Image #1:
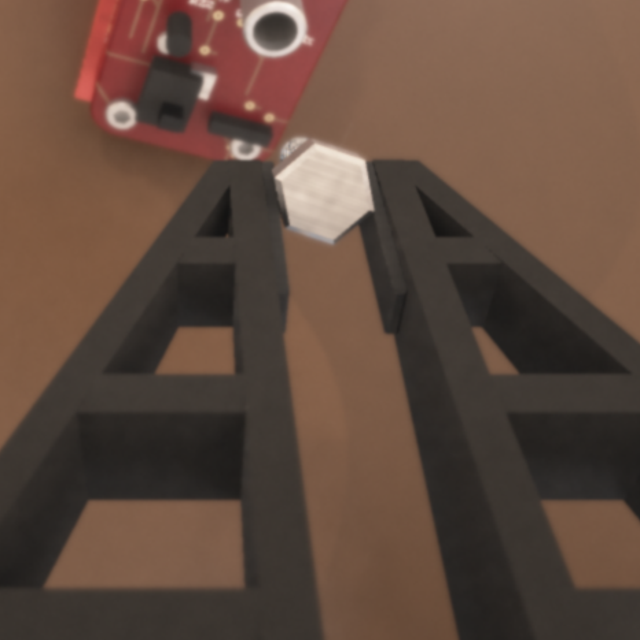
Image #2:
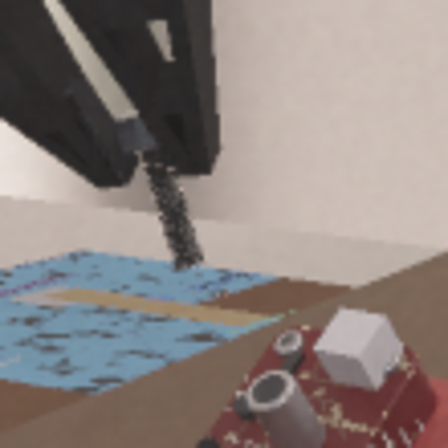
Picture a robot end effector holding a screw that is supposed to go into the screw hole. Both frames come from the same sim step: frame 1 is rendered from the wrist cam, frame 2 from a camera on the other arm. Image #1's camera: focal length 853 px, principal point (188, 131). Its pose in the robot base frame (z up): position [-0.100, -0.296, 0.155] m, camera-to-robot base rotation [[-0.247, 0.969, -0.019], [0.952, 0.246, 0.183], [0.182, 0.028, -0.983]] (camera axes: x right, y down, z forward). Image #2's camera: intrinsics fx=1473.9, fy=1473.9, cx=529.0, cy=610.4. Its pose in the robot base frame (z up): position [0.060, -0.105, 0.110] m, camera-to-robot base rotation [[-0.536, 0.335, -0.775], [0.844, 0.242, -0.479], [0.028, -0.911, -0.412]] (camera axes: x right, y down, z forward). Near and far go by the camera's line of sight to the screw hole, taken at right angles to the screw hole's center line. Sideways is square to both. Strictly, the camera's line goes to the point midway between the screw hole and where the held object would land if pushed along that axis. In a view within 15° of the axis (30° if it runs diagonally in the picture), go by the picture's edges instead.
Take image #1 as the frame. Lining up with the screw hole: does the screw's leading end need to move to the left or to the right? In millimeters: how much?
0.6 mm left
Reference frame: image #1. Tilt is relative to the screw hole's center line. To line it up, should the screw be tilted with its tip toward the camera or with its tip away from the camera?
Tilt it 30.4° with its tip toward the camera.
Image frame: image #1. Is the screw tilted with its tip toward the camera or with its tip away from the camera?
It's tilted 30.4° with its tip away from the camera.
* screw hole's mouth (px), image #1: (275, 31)
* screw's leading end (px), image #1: (301, 158)
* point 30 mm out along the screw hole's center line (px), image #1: (297, 168)
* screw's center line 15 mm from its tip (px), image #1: (315, 180)
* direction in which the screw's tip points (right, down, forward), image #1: [0.04, -0.11, 0.99]
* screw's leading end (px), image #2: (190, 265)
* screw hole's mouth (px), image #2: (268, 389)
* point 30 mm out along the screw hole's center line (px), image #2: (181, 257)
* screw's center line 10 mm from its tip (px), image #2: (169, 198)
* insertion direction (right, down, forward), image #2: [0.30, 0.53, 0.79]
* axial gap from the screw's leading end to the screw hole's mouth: 28.2 mm
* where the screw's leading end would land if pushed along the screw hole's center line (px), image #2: (272, 388)
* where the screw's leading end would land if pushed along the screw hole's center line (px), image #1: (279, 31)
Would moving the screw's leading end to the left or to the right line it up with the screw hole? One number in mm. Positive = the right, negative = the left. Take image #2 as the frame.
-0.5
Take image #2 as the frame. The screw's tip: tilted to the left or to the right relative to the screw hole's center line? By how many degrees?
16.9 deg left
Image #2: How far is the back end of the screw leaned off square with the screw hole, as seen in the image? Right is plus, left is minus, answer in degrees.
16.9°
